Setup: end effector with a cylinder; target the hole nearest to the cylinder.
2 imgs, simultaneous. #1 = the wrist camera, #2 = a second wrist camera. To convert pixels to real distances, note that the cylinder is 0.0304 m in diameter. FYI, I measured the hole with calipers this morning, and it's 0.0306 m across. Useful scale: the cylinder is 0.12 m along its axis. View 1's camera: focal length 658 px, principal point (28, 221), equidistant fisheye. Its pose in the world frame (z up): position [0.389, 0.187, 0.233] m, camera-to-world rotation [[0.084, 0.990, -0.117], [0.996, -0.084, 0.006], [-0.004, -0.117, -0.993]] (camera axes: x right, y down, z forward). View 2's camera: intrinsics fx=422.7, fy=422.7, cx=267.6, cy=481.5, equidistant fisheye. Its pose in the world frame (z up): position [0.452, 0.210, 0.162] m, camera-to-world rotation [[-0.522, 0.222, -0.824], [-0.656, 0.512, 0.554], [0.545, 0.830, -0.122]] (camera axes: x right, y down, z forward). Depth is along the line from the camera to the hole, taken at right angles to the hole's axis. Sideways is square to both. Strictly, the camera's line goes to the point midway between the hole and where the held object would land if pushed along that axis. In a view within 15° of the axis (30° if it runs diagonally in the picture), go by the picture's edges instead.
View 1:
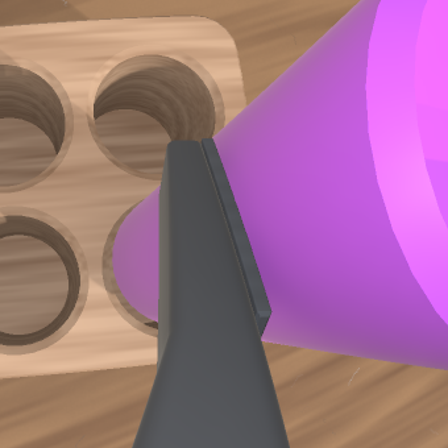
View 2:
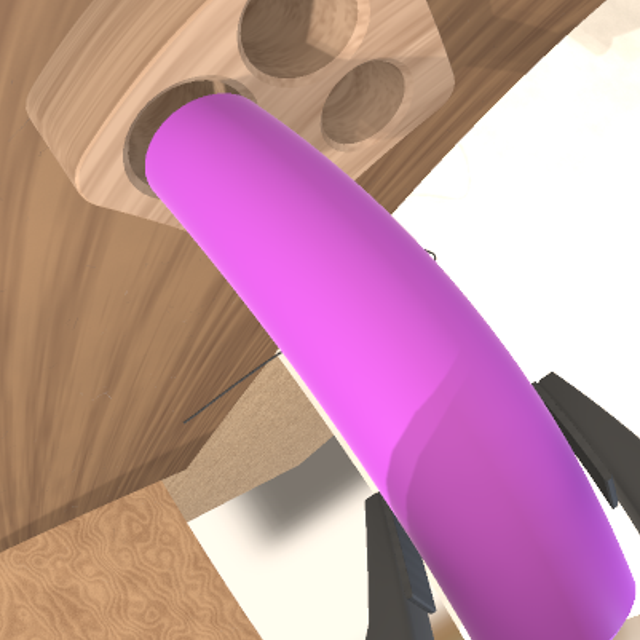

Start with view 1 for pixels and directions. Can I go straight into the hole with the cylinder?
Not yet. Move the cylinder 1.5 mm down in the image. Then guide it straight in.
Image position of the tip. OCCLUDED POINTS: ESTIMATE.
(176, 258)
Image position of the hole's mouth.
(174, 265)
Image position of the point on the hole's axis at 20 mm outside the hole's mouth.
(195, 260)
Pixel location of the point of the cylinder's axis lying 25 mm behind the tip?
(204, 250)
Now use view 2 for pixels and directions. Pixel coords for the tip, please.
(204, 147)
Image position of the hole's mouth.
(195, 140)
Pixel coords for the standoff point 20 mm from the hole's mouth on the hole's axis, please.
(241, 183)
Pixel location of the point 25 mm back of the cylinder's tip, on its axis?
(265, 205)
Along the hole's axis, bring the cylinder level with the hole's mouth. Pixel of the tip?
(199, 143)
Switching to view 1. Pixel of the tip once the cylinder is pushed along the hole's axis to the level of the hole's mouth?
(174, 259)
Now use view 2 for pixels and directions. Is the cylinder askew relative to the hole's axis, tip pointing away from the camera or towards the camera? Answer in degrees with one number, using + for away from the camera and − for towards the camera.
0
